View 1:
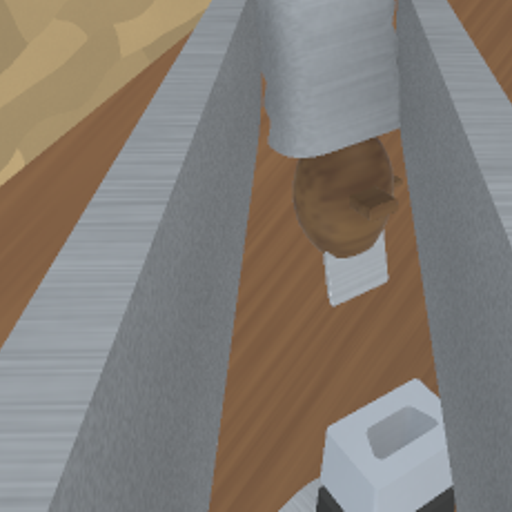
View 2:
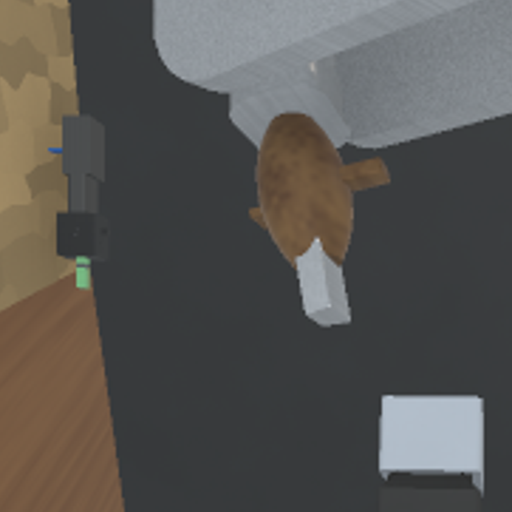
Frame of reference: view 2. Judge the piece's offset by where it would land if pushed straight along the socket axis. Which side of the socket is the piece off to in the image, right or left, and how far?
Left, 11 mm
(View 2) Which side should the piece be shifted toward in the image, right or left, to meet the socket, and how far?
Right, 11 mm
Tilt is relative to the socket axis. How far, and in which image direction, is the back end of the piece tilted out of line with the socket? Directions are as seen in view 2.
12.7° to the left
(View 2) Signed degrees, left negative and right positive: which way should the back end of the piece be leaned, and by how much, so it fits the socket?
+12.7°
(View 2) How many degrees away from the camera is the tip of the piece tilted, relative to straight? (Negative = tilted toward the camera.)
4.8°
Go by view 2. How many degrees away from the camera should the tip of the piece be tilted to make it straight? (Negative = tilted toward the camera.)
-4.8°
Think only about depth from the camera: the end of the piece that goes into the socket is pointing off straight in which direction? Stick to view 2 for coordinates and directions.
Away from the camera
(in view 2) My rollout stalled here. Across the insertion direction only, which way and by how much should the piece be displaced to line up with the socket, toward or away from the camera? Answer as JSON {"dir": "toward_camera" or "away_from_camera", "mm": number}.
{"dir": "toward_camera", "mm": 3}
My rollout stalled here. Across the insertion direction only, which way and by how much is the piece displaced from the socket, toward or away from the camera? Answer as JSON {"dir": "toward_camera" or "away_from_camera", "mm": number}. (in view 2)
{"dir": "away_from_camera", "mm": 3}
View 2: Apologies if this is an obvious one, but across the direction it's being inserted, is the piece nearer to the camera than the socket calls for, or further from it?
further
